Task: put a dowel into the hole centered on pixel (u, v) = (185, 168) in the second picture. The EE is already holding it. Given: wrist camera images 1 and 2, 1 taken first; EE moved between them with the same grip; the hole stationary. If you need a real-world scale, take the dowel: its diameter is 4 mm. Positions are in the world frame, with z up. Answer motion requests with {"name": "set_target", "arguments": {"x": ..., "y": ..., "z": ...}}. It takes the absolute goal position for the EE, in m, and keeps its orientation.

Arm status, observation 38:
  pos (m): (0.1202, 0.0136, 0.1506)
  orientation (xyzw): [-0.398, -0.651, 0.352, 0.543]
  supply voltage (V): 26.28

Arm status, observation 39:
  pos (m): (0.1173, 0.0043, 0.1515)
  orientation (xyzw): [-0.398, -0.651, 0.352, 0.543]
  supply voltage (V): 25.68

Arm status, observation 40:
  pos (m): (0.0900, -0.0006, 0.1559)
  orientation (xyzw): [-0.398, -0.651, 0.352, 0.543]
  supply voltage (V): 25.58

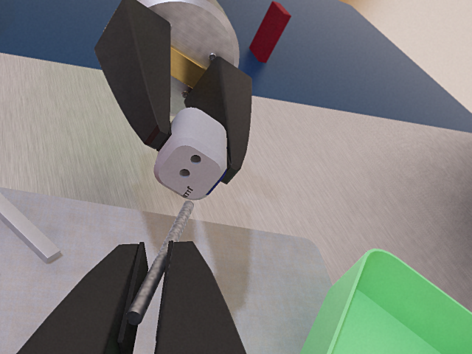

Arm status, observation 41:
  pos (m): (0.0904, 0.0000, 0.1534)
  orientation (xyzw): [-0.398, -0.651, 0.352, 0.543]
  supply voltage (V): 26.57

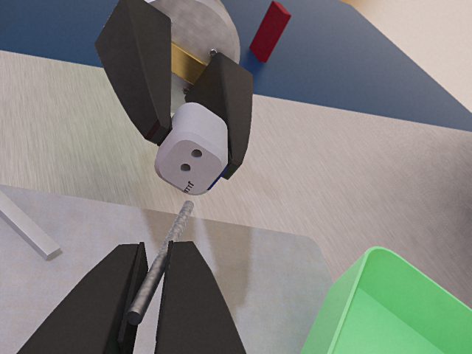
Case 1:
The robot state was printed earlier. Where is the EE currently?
(0.0904, 0.0000, 0.1534)
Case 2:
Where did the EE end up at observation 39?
(0.1173, 0.0043, 0.1515)
